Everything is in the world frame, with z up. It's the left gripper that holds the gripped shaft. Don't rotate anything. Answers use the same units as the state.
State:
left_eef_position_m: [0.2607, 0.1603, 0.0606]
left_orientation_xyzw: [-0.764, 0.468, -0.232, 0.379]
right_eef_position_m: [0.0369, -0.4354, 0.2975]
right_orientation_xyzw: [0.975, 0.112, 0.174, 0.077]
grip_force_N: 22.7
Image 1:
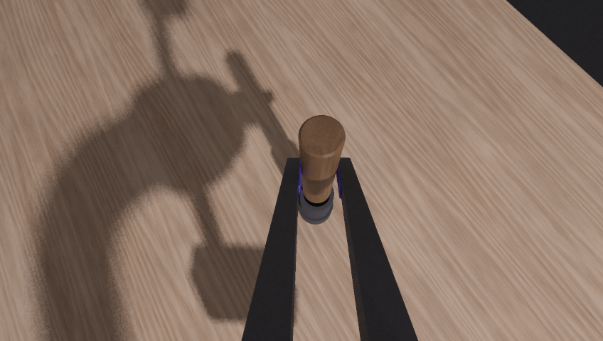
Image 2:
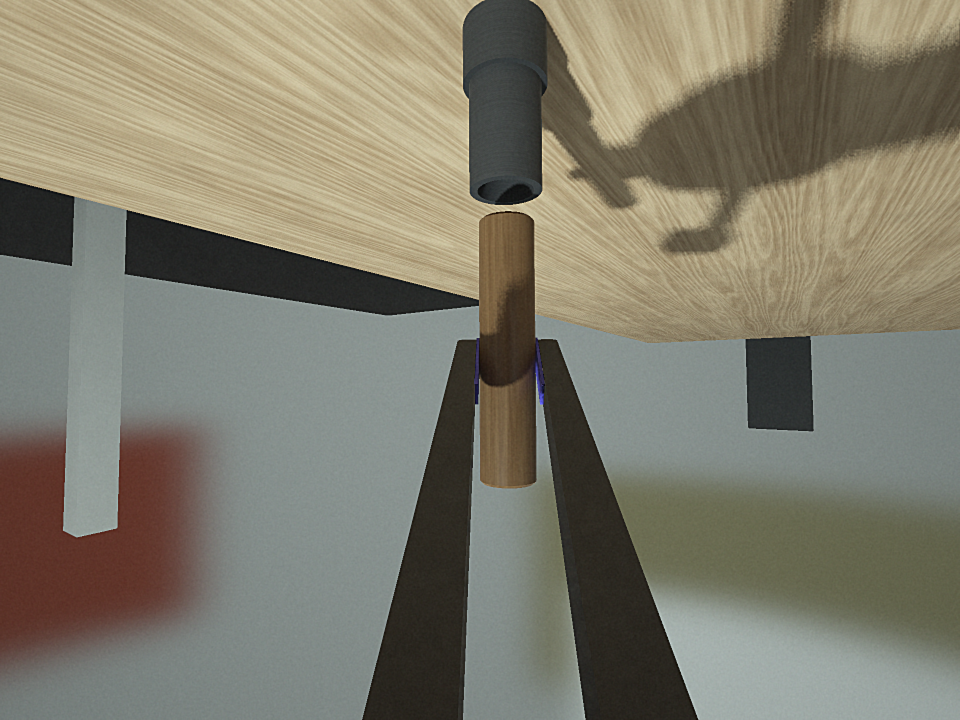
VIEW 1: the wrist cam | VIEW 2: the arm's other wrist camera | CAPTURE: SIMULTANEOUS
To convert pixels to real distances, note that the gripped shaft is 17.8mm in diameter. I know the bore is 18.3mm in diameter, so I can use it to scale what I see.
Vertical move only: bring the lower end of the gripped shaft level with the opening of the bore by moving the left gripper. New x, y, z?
[0.2607, 0.1603, 0.0513]
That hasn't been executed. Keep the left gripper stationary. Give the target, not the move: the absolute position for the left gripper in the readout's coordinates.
[0.2607, 0.1603, 0.0606]
